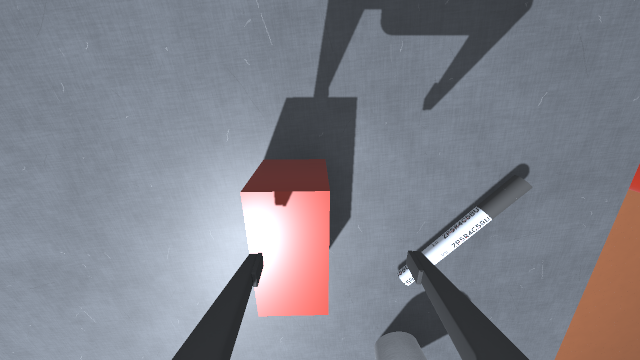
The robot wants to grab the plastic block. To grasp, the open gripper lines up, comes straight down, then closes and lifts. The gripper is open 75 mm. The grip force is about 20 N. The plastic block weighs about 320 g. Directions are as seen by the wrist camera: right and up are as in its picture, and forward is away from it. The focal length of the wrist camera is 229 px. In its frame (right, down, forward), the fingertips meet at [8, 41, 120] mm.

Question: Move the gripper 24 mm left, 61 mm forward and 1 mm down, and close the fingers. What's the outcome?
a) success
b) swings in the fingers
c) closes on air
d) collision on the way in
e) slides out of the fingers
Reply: a
